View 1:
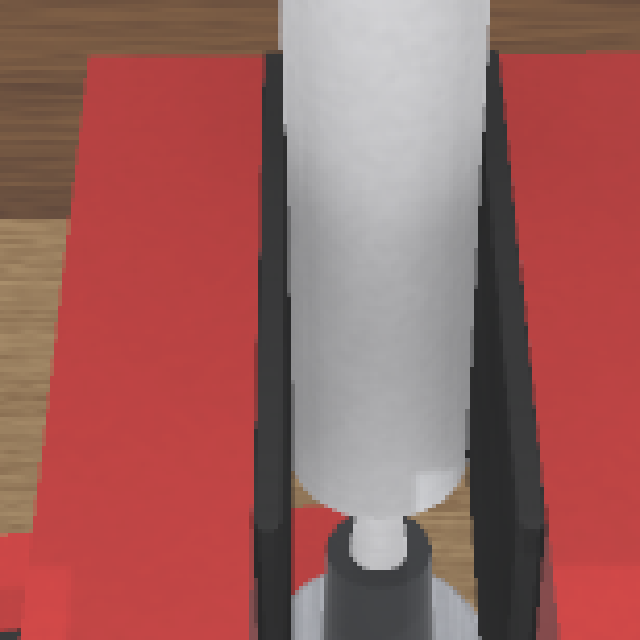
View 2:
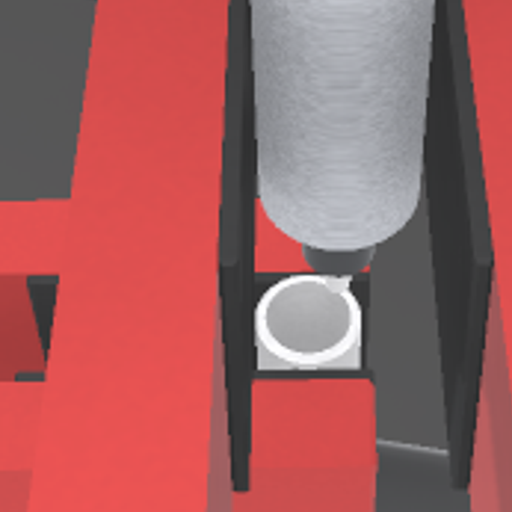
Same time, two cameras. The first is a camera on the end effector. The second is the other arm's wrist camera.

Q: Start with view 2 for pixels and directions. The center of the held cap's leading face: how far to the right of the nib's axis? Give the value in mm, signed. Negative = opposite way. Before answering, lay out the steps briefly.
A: Leading end at (308, 316), nib at (337, 283)
Gap along the axis ≈ 4.9 mm
Pushed straight on, it lands at (308, 285)
Its miss has a component of 29.4 px to the left
Scale that way ≈ 11.46 px/mm
Offset = 29.4 / 11.46 = 2.6 mm
So: -2.6
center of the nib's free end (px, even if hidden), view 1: (379, 486)
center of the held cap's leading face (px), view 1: (379, 458)
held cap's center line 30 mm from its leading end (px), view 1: (385, 3)
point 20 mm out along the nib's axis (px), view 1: (383, 217)
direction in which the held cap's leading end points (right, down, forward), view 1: [0.00, 0.73, 0.69]
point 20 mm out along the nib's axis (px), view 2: (335, 401)
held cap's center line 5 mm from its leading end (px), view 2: (308, 346)
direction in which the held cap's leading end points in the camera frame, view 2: [-0.01, -0.64, -0.77]
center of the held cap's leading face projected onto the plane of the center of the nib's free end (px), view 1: (378, 519)
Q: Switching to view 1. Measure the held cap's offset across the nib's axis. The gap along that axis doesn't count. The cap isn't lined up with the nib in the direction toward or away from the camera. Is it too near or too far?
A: Too near
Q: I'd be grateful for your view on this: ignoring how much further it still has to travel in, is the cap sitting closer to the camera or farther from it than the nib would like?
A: closer
